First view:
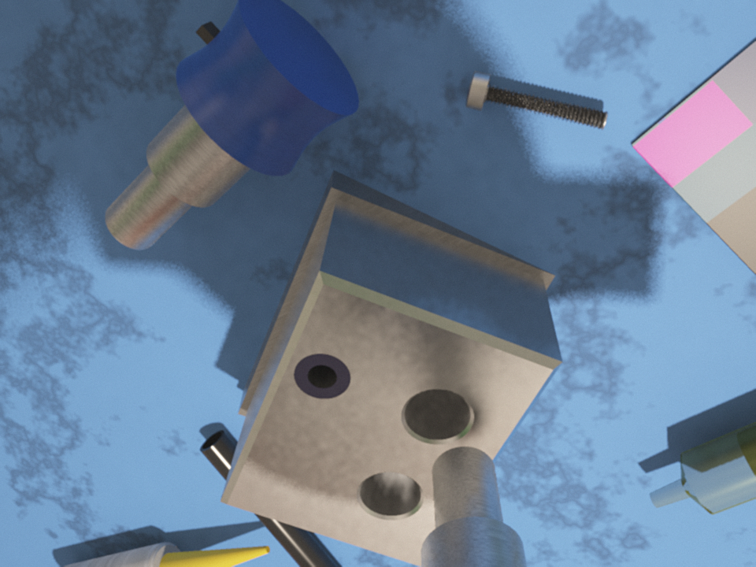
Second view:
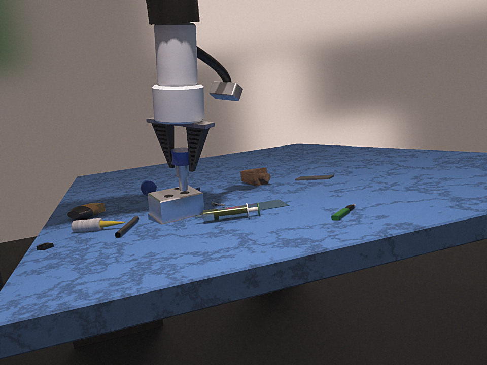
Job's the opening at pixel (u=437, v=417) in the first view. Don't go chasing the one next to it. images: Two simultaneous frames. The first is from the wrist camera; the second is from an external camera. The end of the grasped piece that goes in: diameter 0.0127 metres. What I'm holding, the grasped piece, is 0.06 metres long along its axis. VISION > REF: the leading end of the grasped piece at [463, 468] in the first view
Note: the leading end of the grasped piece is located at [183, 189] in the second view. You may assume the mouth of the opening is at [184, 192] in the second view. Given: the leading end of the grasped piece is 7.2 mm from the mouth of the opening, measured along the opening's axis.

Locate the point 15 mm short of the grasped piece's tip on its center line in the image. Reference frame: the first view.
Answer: [469, 526]
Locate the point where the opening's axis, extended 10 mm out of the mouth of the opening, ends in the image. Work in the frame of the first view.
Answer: [437, 451]
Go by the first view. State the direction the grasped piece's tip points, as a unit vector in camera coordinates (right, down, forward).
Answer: [0.01, -0.52, 0.85]
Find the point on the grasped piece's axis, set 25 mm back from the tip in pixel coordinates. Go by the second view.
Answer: [182, 173]
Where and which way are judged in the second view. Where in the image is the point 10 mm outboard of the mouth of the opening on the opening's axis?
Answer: [184, 186]
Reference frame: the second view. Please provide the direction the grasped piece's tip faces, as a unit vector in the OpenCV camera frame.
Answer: [0.00, 0.95, 0.31]
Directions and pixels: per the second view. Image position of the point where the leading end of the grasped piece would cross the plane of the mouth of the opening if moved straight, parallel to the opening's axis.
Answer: [183, 194]
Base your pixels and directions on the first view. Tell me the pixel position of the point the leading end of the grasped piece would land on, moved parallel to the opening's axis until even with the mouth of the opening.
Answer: [462, 443]
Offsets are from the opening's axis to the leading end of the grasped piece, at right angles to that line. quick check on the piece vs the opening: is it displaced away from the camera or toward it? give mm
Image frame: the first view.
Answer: away from the camera, 7 mm
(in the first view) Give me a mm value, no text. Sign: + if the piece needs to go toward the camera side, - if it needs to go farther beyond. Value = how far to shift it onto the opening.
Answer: 7
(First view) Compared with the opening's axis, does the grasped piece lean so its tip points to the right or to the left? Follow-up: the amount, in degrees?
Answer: Left, 2 degrees
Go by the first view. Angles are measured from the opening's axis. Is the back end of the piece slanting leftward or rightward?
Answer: It slants rightward.
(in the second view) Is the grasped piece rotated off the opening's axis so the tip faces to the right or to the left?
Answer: Left
